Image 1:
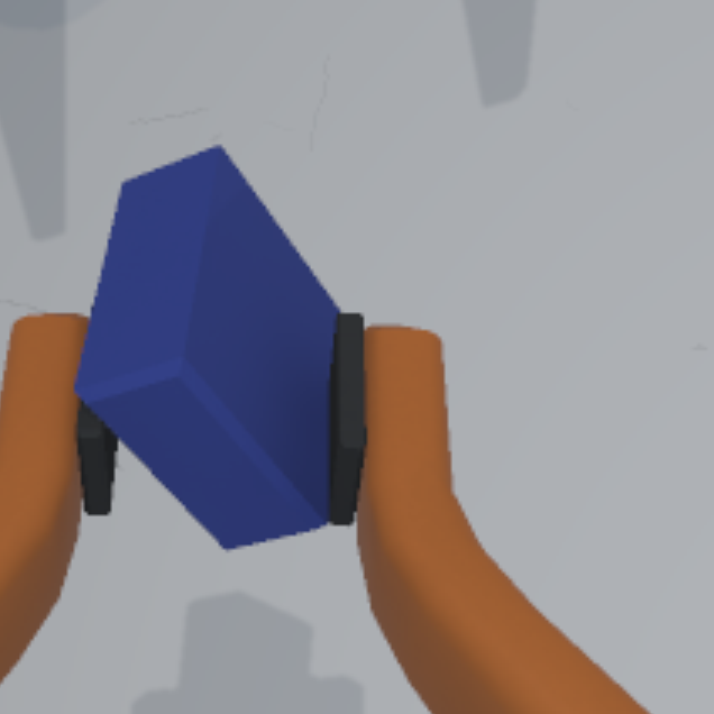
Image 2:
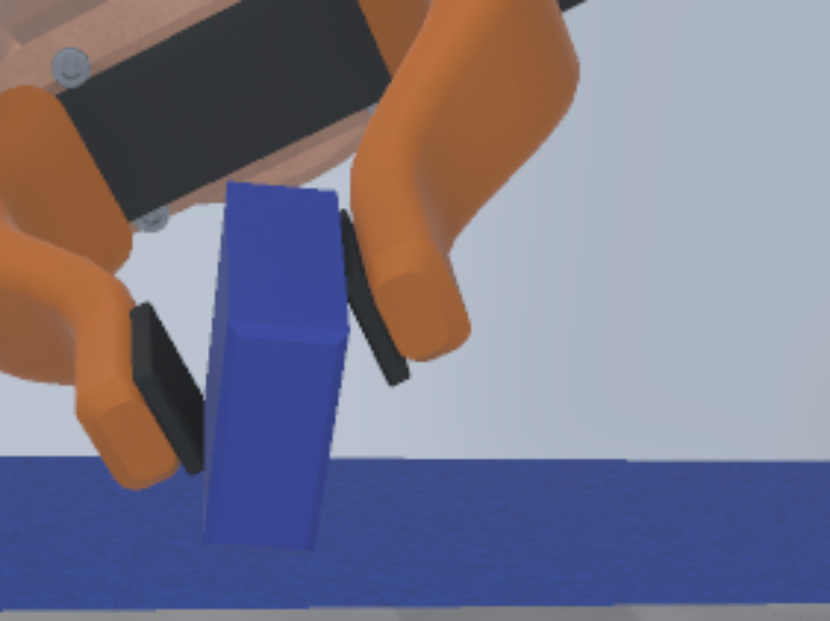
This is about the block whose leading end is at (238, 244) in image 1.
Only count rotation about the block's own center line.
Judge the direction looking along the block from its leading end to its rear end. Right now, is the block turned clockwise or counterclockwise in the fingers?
Clockwise
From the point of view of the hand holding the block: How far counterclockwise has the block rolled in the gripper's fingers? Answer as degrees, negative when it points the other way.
31
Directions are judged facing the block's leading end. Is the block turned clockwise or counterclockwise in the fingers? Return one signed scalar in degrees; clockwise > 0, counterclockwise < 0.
31
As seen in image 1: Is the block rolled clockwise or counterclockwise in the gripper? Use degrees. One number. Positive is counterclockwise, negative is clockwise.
31
